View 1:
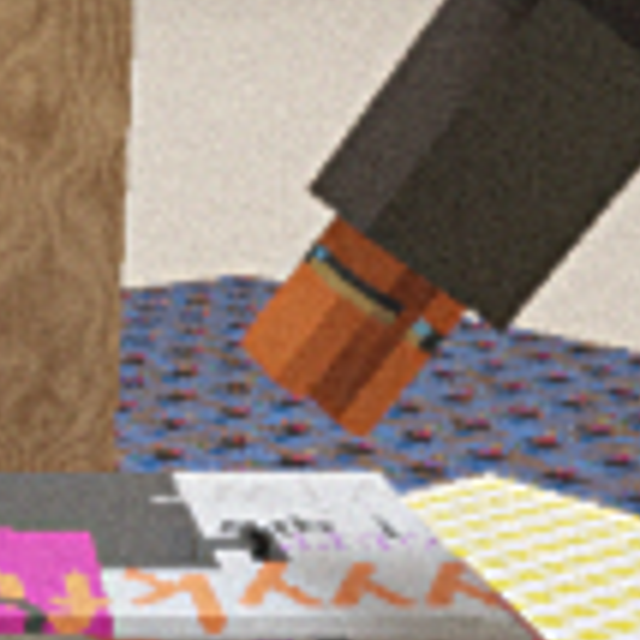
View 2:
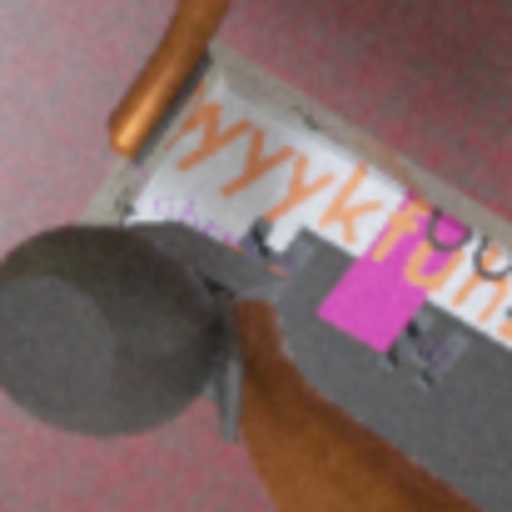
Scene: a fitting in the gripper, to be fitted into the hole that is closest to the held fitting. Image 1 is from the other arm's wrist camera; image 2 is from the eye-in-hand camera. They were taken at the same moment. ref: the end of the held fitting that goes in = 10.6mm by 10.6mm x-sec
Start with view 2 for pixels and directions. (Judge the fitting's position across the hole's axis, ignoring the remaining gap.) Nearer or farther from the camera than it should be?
nearer
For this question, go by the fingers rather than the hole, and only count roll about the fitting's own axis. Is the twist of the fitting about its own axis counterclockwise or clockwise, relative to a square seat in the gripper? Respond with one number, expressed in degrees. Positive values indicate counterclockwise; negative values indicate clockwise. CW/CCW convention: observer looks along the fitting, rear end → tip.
-25
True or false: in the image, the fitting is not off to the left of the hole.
False
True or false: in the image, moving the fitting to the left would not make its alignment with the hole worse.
False
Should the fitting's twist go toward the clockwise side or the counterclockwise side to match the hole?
clockwise
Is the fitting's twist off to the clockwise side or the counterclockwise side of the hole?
counterclockwise
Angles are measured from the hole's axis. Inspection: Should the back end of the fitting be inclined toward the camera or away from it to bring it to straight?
The back end should be inclined 29° away from the camera.
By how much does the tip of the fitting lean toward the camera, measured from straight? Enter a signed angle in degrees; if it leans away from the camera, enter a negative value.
-29°
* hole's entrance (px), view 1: x=222, y=543
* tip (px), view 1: x=299, y=391
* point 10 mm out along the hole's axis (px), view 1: x=228, y=437
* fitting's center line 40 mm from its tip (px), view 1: x=602, y=2
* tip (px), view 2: x=241, y=289
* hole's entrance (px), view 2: x=267, y=260
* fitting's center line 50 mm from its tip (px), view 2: x=104, y=327
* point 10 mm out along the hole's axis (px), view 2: x=278, y=289
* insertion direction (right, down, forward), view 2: [-0.09, -0.40, 0.91]
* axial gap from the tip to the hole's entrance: 14.0 mm
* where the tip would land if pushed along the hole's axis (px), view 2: x=227, y=248
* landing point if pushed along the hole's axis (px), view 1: x=287, y=538
